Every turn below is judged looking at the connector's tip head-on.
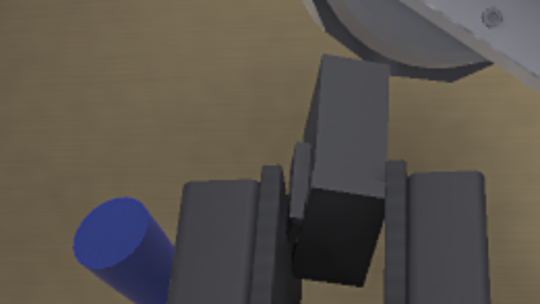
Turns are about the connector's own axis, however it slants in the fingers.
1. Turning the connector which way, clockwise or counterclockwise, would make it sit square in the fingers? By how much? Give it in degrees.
16 deg clockwise

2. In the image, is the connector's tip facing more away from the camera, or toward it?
away
